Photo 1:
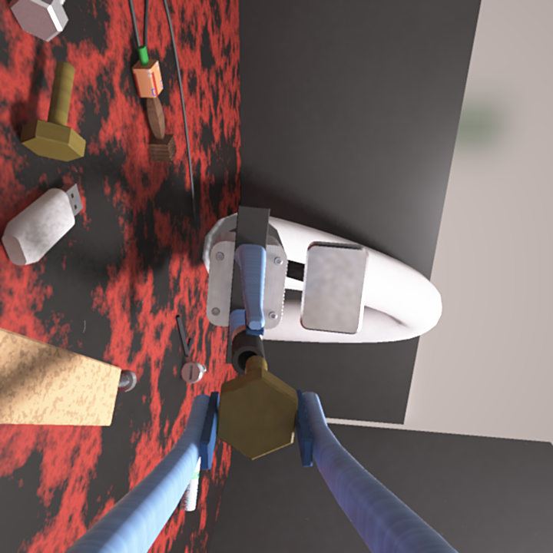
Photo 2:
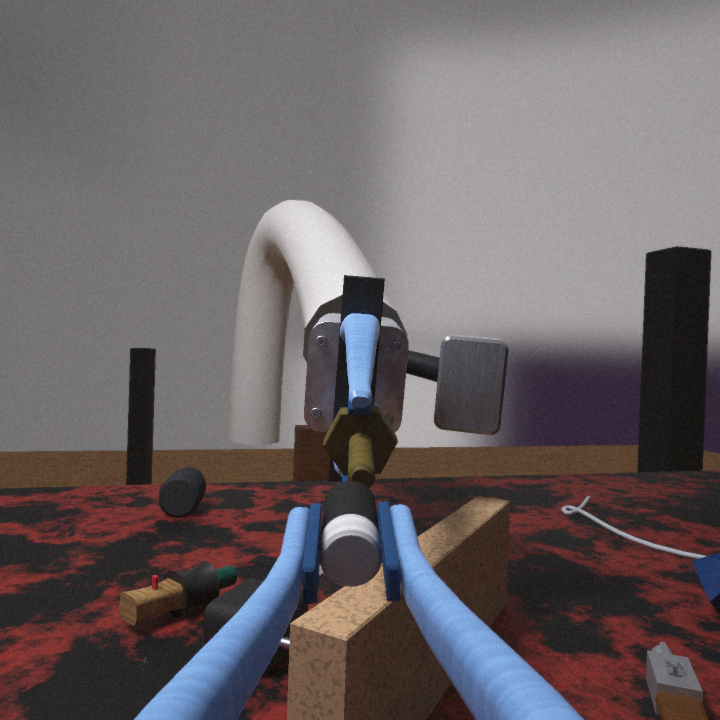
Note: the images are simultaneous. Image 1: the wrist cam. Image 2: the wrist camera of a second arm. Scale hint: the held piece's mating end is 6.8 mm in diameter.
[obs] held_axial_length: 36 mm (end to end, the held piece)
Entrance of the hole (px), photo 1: (248, 361)
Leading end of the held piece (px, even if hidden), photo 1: (256, 364)
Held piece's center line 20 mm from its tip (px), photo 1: (256, 391)
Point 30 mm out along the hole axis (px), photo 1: (251, 402)
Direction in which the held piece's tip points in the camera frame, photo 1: [-0.05, -0.18, 0.98]
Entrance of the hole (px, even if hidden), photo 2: (349, 504)
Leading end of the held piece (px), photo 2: (361, 478)
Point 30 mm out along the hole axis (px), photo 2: (348, 457)
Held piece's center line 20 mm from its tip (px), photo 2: (360, 453)
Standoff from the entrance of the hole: 1.0 cm
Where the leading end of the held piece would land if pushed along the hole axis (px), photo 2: (362, 495)
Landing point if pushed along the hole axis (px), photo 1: (255, 353)
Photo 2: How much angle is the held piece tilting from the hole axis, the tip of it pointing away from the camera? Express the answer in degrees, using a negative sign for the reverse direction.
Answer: -2
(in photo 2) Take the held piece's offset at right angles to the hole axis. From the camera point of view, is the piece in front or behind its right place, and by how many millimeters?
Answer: In front, 2 mm
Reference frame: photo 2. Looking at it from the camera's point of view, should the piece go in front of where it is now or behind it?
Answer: behind
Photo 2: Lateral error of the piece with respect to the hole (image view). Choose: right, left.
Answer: Right
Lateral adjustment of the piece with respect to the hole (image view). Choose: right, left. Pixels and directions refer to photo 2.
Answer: Left
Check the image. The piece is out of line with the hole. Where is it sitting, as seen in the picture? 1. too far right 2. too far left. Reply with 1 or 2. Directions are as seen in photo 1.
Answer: 1
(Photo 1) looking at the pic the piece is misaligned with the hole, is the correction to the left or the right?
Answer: to the left
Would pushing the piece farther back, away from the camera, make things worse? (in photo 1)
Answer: No
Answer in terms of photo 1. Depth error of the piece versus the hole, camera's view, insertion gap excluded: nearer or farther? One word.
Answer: nearer
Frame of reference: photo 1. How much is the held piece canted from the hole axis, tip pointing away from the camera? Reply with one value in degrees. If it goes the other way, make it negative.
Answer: 1
